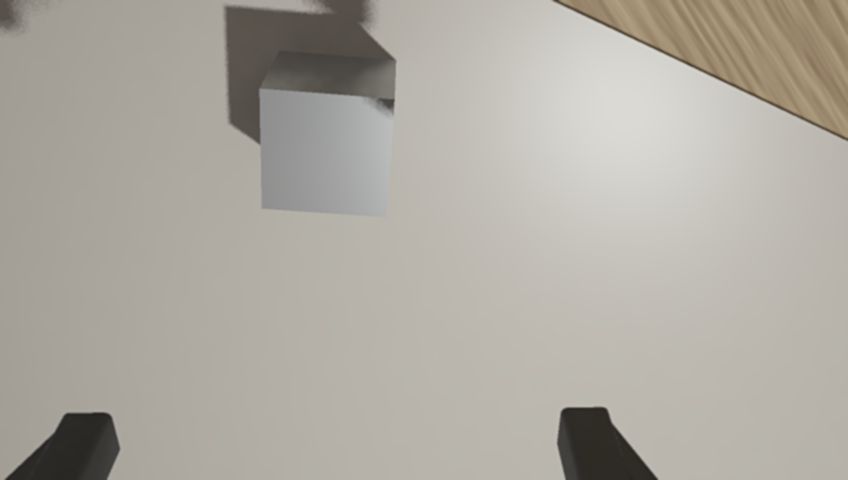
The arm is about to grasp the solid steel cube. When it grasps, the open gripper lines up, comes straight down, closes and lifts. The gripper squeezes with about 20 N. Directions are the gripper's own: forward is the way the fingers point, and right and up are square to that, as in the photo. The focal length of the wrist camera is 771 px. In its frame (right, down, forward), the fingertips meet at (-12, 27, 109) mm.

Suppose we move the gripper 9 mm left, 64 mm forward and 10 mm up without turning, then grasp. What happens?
The fingers miss it, and close on air.
